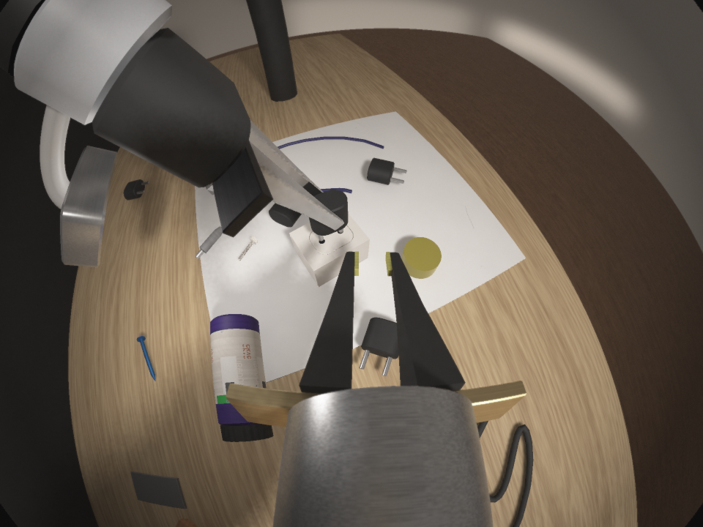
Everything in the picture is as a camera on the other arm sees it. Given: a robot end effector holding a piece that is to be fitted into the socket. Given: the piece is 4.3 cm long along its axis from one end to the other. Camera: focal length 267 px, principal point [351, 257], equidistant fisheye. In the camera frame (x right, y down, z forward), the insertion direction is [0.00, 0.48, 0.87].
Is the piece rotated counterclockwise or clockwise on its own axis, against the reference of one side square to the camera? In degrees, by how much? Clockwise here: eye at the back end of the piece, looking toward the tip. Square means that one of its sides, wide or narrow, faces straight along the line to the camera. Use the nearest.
19° counterclockwise

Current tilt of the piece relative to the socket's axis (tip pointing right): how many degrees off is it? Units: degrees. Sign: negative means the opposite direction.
0

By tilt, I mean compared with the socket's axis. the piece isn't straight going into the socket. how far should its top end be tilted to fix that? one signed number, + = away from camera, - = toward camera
-2°

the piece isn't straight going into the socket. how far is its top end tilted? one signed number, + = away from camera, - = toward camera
+2°
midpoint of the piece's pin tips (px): [331, 235]
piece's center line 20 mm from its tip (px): [329, 220]
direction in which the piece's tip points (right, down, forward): [0.02, 0.52, 0.86]
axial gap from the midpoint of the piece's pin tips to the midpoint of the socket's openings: 1 mm
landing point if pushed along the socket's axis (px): [331, 236]
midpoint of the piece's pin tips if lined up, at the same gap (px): [331, 235]
